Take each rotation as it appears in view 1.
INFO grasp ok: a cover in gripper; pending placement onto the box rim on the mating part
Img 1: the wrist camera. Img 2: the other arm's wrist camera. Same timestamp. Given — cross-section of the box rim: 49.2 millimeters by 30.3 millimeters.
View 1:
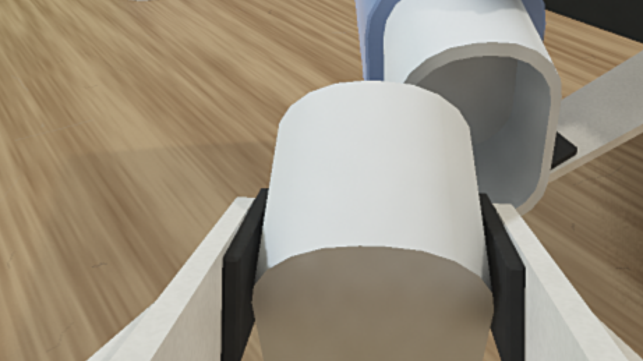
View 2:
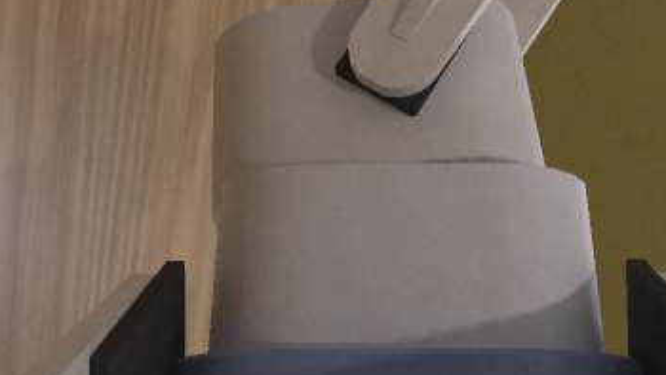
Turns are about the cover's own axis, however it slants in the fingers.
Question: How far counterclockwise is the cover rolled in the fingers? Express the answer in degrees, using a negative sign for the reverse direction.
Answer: 0.0
